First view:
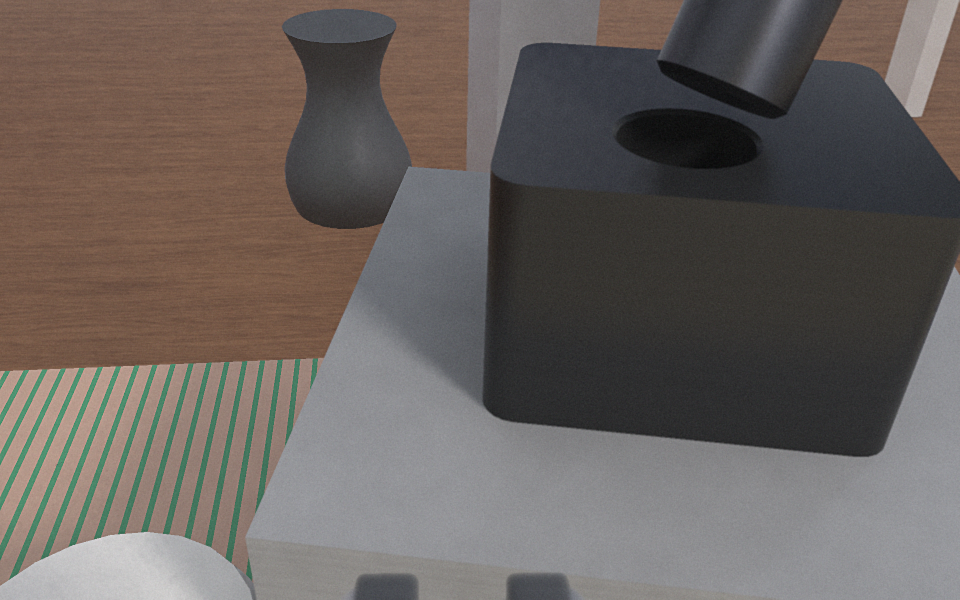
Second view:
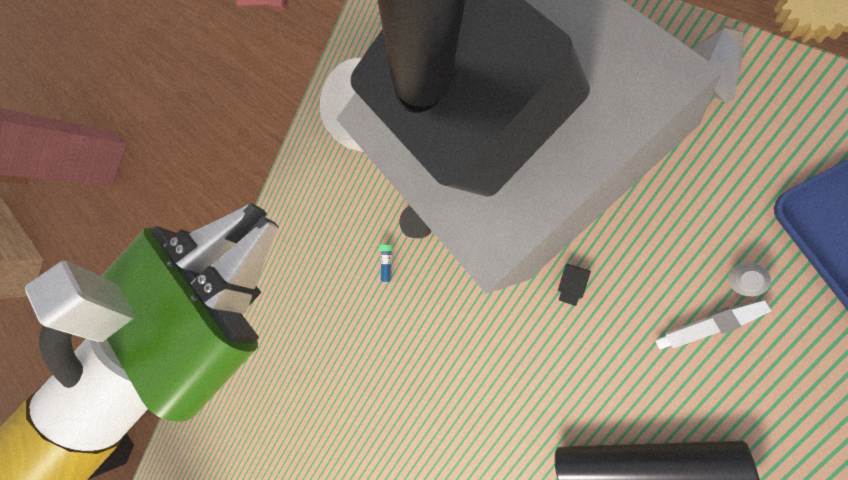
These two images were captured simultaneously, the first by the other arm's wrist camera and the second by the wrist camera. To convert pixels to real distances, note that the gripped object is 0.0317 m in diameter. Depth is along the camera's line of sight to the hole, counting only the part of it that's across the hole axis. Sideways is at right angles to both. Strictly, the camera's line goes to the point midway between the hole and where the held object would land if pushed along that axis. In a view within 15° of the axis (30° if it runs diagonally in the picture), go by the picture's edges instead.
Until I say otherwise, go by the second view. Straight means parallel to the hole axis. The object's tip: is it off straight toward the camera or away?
Away, by 23°.
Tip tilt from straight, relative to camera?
23° away from the camera.
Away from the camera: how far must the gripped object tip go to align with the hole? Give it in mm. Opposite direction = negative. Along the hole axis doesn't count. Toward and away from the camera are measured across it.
5.9
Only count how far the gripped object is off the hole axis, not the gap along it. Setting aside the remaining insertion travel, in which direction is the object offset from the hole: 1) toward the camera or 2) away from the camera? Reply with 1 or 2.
1
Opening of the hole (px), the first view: [686, 136]
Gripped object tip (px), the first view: [717, 95]
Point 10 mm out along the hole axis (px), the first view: [693, 95]
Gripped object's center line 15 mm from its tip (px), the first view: [747, 31]
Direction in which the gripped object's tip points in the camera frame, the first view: [-0.38, 0.90, 0.22]
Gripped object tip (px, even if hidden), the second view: [421, 78]
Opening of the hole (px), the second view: [420, 81]
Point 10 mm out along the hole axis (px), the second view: [411, 75]
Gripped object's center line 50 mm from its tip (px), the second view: [421, 30]
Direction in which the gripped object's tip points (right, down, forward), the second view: [-0.01, 0.01, 1.00]
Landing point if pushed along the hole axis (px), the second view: [429, 83]
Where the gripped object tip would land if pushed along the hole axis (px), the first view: [710, 133]
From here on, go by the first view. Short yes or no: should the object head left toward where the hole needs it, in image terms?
Yes
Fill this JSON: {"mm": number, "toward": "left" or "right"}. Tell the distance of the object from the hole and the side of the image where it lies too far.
{"mm": 5.2, "toward": "right"}
